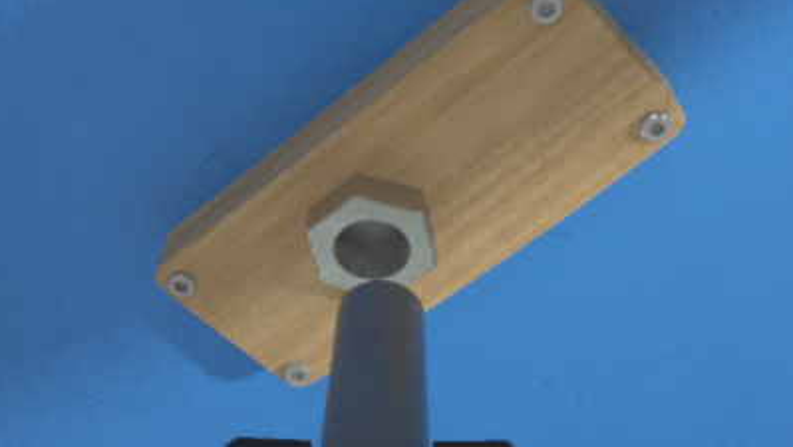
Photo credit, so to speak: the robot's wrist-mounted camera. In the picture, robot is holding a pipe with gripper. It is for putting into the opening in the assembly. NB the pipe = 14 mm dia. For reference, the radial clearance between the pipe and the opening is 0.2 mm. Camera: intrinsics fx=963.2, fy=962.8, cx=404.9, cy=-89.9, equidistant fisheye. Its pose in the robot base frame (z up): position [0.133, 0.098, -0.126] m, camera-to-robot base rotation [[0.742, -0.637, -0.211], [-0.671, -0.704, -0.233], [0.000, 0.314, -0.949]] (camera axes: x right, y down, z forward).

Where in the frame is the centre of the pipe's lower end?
[380, 317]
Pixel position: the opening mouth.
[371, 250]
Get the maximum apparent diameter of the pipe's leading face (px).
88
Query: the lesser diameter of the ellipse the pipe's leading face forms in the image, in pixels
73
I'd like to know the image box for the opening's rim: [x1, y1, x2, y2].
[333, 220, 410, 279]
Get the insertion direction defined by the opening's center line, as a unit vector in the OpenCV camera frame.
[0.00, -0.31, 0.95]
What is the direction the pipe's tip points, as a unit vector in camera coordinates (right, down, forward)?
[0.00, -0.11, 0.99]
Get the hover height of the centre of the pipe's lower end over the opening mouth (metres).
0.025
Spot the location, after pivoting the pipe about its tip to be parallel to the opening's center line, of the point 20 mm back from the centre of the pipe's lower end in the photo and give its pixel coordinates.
[377, 408]
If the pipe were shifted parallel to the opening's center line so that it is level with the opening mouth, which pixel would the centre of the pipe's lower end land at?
[383, 225]
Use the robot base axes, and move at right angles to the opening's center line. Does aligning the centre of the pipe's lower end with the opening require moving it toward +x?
No
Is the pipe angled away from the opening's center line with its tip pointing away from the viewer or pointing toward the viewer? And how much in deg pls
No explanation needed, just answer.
12° away
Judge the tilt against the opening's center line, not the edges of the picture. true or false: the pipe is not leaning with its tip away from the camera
false
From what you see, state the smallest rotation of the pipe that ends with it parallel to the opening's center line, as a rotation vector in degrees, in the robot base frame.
[9, -8, 0]
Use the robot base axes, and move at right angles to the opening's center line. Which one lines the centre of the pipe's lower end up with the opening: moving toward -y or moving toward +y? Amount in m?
0.003 m -y
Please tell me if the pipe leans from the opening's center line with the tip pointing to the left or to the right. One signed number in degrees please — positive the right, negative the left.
1
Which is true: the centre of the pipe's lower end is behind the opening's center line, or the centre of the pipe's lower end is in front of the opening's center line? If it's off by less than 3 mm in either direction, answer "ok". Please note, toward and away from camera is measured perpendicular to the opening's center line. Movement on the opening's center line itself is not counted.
In front
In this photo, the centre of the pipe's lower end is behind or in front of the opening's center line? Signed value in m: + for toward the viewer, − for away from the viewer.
0.006
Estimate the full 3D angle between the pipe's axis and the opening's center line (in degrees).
12
